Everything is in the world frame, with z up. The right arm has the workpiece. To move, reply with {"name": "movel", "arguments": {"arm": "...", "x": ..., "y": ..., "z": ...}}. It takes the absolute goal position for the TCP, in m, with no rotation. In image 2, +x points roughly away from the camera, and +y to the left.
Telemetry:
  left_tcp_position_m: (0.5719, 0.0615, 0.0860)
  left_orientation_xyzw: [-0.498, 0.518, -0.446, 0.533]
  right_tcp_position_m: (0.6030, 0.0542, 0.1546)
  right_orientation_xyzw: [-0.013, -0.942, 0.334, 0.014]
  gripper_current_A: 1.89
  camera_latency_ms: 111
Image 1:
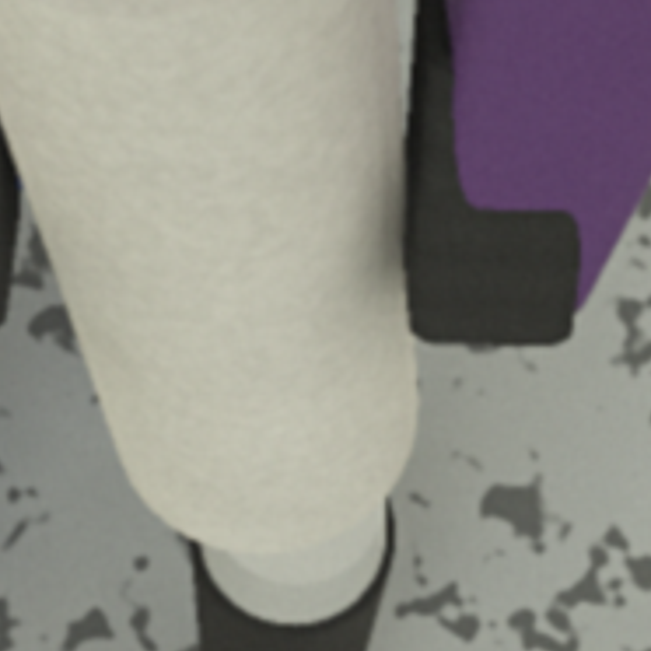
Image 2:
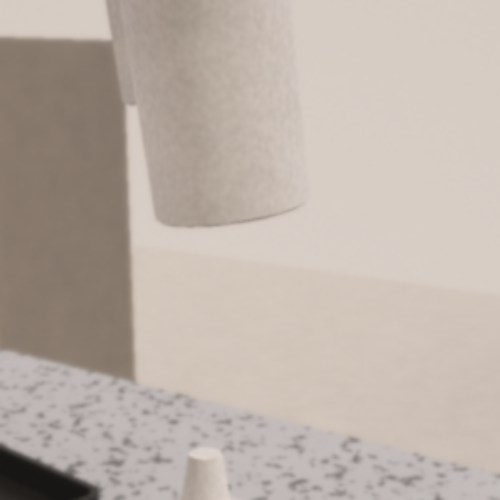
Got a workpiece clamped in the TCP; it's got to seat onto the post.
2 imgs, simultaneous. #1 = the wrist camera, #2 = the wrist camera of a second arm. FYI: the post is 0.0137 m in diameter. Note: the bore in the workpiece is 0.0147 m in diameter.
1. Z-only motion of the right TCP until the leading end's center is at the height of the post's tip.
{"name": "movel", "arguments": {"arm": "right", "x": 0.6030, "y": 0.0542, "z": 0.1250}}
